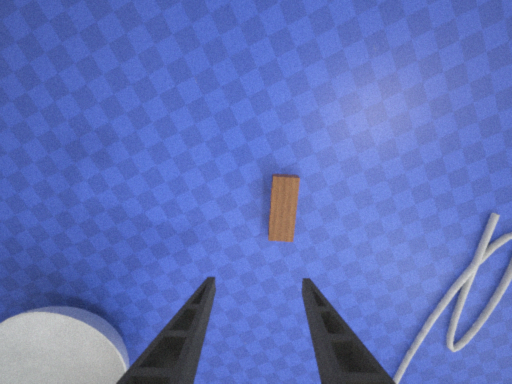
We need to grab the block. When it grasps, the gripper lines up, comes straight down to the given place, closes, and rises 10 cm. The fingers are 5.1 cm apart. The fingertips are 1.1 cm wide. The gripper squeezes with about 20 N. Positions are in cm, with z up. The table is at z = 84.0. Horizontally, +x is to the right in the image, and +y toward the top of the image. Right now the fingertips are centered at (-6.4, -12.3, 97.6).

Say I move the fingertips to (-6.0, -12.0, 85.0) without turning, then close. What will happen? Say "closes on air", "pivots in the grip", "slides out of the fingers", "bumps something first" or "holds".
bumps something first
